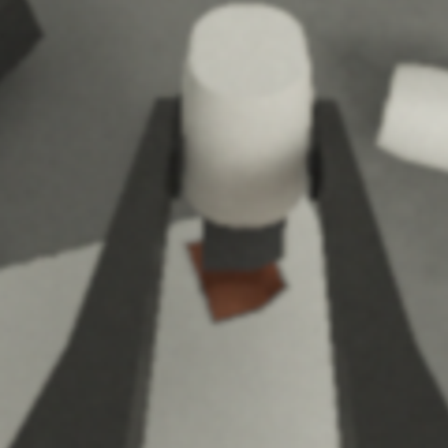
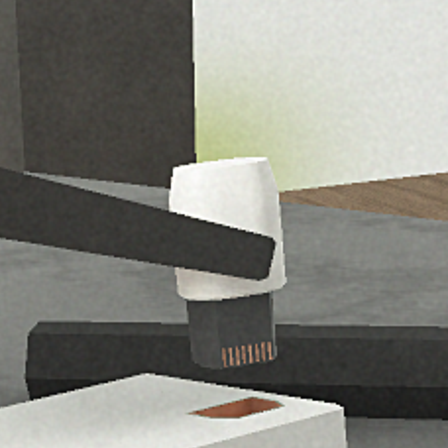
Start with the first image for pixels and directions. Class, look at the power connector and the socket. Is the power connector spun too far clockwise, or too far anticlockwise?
clockwise
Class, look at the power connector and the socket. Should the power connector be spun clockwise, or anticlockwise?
anticlockwise
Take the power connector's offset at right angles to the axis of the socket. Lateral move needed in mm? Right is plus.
-0.9 mm
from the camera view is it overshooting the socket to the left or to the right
to the right
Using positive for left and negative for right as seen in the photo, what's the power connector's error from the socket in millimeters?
-0.9 mm
